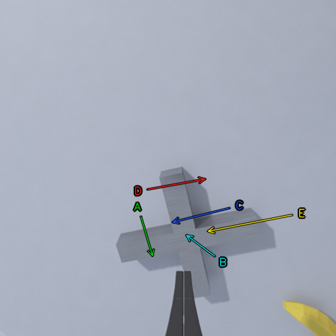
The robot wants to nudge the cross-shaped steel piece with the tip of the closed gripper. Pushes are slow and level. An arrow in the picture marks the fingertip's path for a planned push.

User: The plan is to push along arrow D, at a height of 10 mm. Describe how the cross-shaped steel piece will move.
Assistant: It slides, and turns clockwise by about 30° (seen from above).
